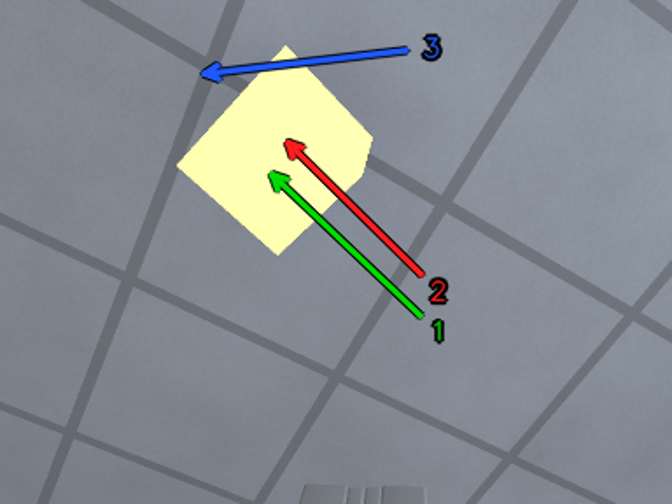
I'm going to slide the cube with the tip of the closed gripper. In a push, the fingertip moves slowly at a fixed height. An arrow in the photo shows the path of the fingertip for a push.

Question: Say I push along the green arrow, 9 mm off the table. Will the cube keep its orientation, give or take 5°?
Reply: No
